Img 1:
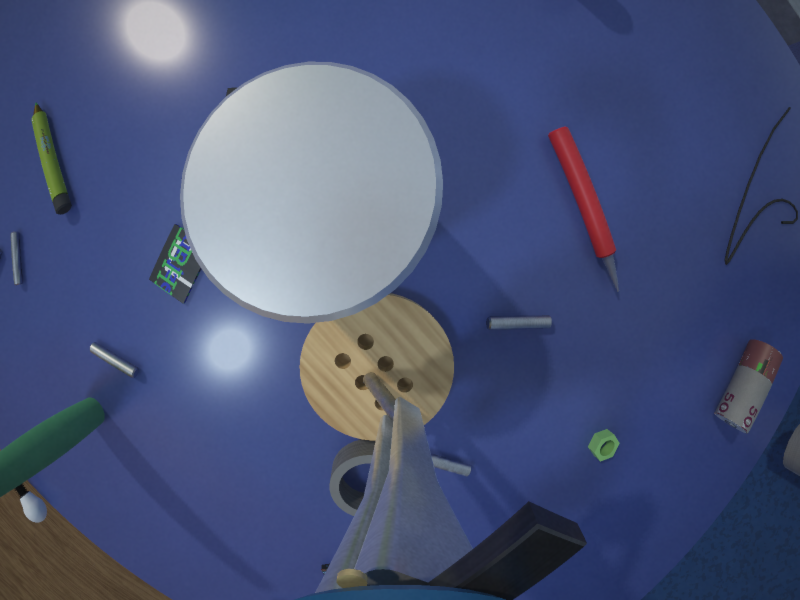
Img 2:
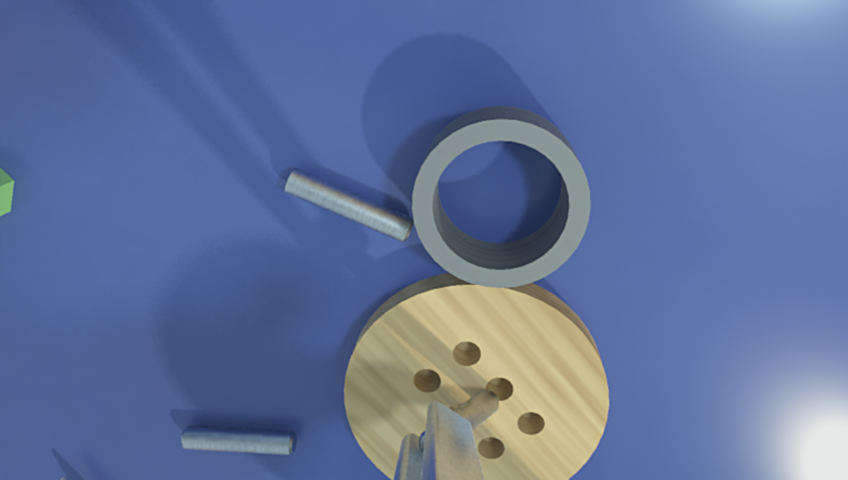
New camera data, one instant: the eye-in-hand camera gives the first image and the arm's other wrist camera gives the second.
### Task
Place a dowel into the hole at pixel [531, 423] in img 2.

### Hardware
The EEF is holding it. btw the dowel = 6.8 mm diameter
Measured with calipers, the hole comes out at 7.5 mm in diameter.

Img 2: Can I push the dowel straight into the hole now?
Not yet. Tilt the dowel's rear end 21.6° right and 17.8° away from the camera, pivoting on its tip. Move the dowel 11 mm right and 9 mm away from the camera. Then push it straight in.
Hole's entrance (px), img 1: (342, 361)
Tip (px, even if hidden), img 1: (369, 377)
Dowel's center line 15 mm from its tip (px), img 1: (382, 395)
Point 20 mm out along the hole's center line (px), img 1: (339, 375)
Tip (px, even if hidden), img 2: (488, 401)
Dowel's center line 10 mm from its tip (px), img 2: (473, 412)
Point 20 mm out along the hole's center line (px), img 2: (535, 474)
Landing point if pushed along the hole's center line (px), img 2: (488, 398)
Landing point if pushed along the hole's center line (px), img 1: (369, 376)
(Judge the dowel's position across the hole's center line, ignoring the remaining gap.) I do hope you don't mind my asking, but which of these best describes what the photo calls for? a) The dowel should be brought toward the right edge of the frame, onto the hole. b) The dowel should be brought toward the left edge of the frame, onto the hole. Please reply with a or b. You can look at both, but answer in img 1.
b
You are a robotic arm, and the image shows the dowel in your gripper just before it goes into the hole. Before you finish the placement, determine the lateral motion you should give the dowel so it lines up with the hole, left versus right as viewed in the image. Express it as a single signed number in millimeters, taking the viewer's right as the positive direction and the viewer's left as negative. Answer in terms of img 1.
-13 mm
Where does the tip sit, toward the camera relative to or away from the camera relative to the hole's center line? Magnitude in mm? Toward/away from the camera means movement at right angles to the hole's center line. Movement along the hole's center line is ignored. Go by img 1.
6 mm away
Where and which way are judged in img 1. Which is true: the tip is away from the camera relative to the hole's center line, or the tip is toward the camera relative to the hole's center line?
Away
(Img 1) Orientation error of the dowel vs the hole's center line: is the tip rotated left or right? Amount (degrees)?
24.8° left
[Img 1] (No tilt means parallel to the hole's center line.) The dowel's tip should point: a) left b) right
b
